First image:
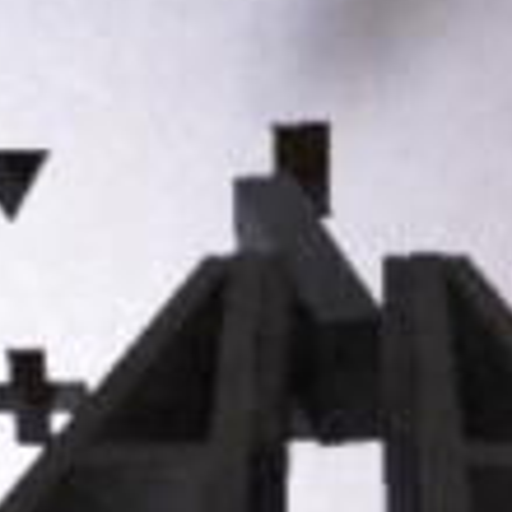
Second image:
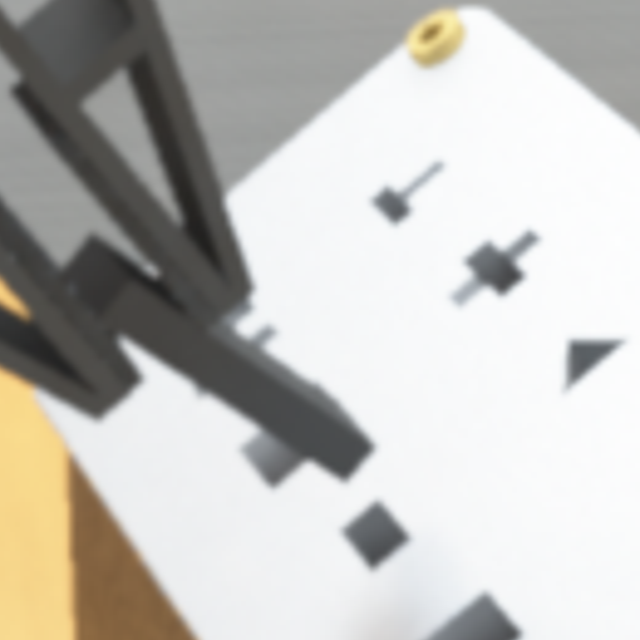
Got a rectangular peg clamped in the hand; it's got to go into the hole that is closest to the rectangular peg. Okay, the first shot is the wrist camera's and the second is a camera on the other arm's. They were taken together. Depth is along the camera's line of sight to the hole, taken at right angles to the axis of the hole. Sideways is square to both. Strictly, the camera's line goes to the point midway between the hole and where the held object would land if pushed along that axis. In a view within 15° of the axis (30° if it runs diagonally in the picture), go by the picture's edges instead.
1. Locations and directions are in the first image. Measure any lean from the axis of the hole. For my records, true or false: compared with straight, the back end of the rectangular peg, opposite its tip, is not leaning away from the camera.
True

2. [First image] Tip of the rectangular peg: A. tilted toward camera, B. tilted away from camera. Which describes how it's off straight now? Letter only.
B

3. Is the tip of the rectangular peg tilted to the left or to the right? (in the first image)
The tip is tilted to the left.

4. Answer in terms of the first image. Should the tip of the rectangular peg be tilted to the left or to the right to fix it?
The tip should be tilted to the right.

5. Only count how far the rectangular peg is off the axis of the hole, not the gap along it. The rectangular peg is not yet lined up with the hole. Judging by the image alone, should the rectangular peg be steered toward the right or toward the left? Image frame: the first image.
Toward the right

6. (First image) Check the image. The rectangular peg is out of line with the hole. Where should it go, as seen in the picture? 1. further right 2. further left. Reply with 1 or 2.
1
